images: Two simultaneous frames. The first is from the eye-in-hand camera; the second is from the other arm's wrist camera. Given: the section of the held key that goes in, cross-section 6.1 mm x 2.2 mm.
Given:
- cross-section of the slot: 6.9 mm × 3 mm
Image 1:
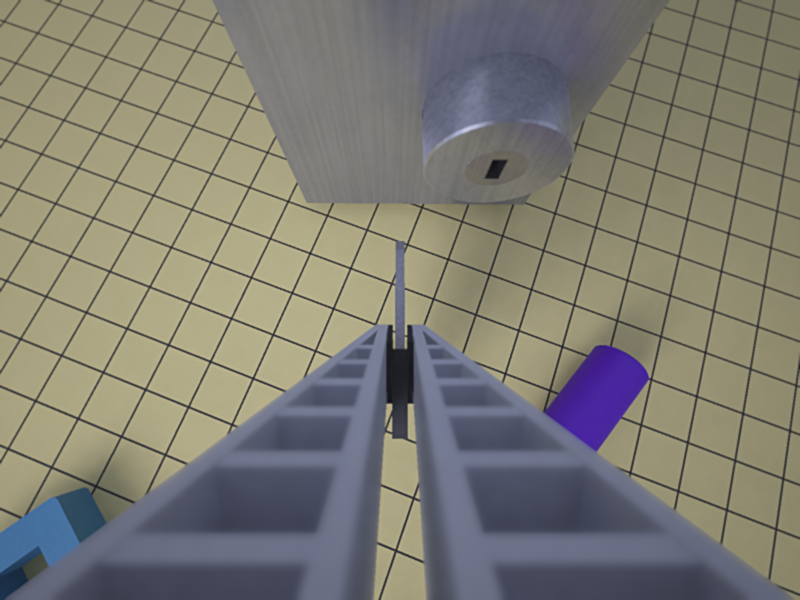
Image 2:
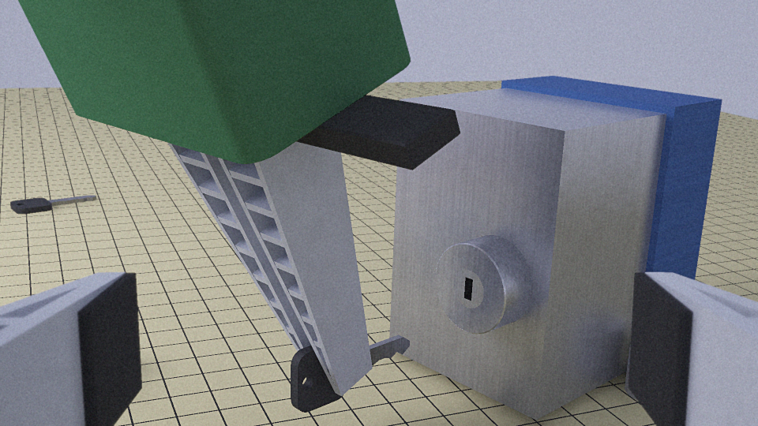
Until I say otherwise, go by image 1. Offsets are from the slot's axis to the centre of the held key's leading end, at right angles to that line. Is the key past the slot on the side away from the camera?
Yes
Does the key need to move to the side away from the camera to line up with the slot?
No
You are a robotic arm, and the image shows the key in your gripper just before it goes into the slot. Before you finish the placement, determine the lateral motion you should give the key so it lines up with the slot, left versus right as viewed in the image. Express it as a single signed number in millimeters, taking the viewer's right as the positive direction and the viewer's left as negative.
+21.2 mm
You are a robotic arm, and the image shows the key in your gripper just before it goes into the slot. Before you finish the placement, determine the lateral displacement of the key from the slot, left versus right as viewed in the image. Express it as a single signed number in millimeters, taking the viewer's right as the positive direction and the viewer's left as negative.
-21.2 mm
